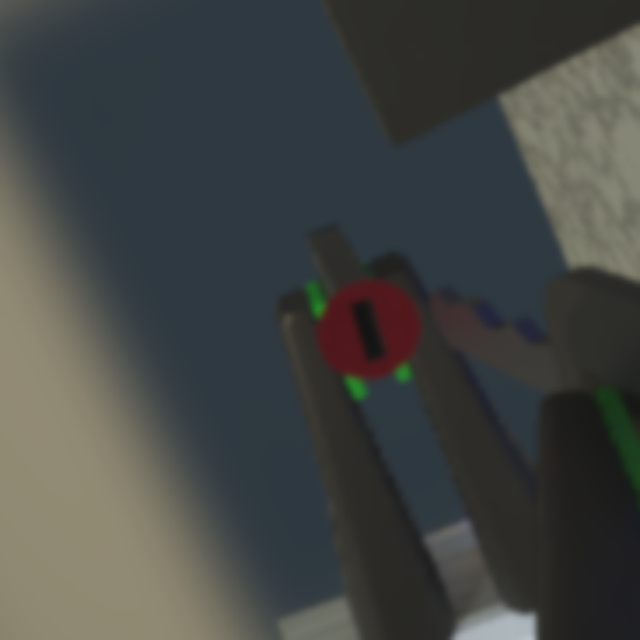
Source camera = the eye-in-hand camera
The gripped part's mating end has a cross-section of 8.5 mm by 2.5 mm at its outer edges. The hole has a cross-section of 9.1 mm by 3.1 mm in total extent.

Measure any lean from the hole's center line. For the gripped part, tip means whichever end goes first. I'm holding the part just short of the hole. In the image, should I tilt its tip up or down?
Up
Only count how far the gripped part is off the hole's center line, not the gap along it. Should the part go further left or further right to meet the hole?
left
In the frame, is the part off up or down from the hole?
up
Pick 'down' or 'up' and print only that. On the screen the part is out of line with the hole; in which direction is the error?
up
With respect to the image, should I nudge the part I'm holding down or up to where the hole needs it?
down
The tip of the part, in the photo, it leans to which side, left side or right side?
left
